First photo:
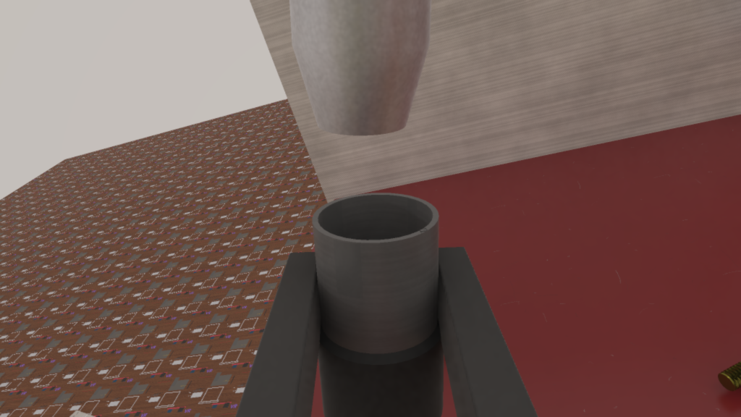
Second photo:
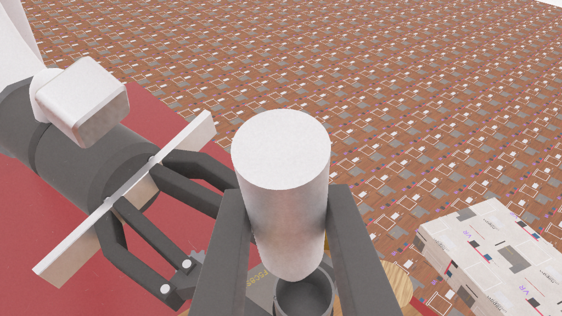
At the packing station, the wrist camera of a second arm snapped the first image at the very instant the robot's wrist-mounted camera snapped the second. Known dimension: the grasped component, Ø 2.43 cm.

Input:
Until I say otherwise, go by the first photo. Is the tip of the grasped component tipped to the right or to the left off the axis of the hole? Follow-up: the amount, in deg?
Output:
2° left

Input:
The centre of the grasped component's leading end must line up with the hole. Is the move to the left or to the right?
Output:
Right

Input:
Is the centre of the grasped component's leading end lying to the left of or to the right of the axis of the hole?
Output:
Left

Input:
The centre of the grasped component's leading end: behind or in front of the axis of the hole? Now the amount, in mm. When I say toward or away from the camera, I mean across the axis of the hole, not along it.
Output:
7 mm in front

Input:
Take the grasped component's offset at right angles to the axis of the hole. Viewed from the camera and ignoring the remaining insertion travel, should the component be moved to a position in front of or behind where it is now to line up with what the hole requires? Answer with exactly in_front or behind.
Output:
behind

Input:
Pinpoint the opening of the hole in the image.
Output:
(375, 215)

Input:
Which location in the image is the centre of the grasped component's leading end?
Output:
(362, 123)

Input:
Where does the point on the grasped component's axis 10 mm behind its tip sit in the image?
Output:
(361, 69)

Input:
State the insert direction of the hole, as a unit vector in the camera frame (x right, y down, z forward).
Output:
[0.04, 0.92, 0.38]

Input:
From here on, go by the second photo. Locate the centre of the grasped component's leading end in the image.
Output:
(292, 261)

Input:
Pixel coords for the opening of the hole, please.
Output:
(303, 291)

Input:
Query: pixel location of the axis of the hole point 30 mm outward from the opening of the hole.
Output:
(305, 267)

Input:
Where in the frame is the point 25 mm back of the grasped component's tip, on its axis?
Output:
(290, 236)

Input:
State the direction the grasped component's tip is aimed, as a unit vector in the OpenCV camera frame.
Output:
[0.06, 0.57, 0.82]

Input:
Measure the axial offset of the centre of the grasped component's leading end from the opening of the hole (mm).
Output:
22

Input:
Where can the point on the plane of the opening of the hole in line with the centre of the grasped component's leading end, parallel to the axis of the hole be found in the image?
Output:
(293, 279)

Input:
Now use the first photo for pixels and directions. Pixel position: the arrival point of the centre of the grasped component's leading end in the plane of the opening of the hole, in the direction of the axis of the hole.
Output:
(367, 229)
